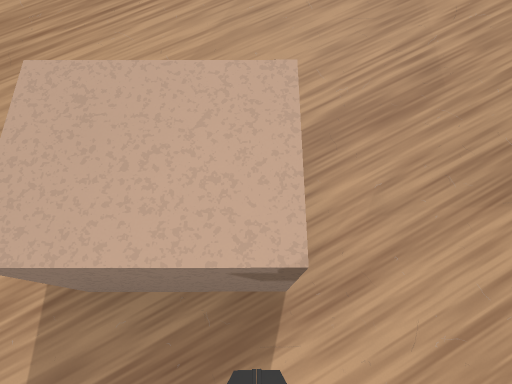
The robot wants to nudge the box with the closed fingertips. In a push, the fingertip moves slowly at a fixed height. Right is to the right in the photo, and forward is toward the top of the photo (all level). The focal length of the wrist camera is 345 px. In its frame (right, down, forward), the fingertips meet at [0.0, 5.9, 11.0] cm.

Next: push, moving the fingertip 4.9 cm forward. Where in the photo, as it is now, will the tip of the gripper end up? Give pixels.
[256, 229]

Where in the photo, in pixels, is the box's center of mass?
[176, 194]

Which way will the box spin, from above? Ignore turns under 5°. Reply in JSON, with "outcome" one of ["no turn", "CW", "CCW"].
{"outcome": "CCW"}
